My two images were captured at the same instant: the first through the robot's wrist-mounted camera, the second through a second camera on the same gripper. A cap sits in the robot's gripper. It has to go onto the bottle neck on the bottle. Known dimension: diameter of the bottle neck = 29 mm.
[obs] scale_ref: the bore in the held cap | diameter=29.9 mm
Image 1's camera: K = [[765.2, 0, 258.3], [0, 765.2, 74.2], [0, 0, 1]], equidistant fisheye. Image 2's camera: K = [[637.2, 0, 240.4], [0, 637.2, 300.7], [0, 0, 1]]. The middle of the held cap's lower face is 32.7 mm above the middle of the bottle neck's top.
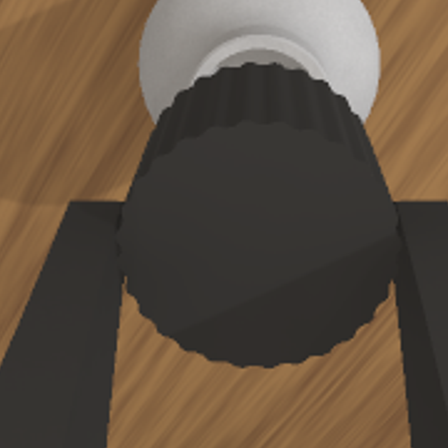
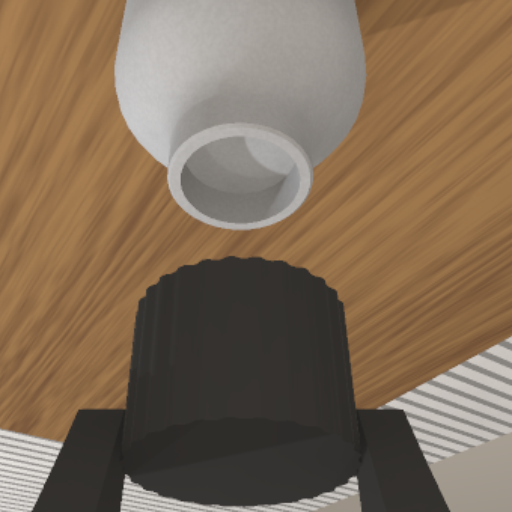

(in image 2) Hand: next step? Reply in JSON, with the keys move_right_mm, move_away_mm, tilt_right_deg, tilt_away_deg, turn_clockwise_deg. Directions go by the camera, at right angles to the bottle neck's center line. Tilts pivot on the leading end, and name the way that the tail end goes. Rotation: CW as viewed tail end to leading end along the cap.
{"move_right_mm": -0.1, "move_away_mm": -0.3, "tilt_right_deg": 0, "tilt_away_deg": 0, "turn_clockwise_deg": 0}
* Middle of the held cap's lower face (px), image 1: [259, 172]
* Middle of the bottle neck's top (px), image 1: [259, 108]
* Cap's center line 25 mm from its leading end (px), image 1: [258, 252]
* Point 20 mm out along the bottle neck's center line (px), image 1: [259, 145]
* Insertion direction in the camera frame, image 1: [0.00, -0.27, 0.96]
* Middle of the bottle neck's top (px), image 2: [240, 183]
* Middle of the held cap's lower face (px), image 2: [240, 321]
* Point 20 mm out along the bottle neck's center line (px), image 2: [240, 262]
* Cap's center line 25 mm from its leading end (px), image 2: [241, 463]
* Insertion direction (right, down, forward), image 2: [0.00, -0.82, 0.57]
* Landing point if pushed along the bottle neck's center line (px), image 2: [240, 184]
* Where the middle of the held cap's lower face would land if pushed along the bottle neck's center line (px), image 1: [259, 106]
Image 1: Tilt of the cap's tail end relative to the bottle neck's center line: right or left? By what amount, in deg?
0°
